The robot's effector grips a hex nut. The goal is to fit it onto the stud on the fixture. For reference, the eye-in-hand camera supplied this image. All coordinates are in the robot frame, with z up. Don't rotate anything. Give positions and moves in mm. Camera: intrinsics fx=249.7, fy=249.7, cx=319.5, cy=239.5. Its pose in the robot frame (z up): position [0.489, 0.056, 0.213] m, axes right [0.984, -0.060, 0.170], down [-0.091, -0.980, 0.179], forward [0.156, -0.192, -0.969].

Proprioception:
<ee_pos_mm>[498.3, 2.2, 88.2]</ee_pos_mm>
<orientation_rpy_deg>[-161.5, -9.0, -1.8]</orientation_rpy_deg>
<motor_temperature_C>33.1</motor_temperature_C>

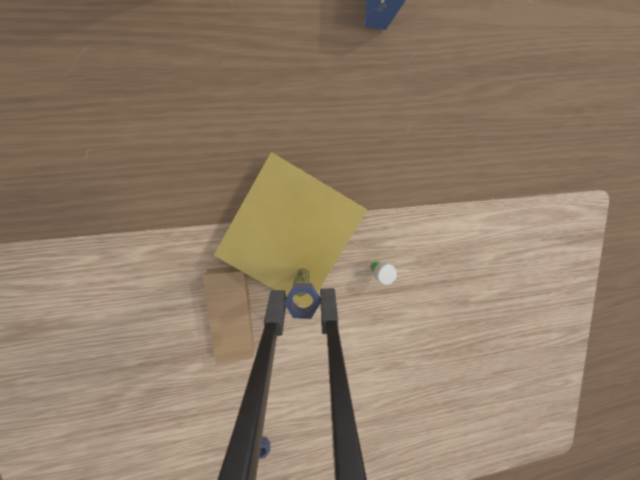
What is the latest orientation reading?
[-161.5, -9.0, -1.8]
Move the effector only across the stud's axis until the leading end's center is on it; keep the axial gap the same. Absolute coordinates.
[495.4, 2.4, 87.7]
